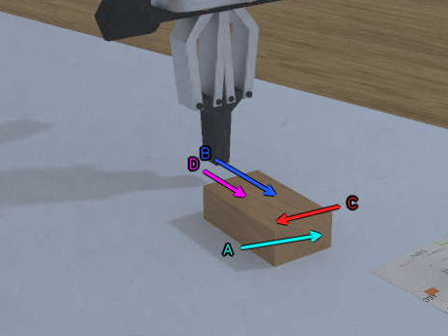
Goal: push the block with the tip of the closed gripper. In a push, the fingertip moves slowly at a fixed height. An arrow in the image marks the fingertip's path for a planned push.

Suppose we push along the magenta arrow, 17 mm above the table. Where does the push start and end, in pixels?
From [204, 171] to [243, 195]

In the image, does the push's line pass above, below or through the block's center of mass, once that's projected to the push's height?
Through it

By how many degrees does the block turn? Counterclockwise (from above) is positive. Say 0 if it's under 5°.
0
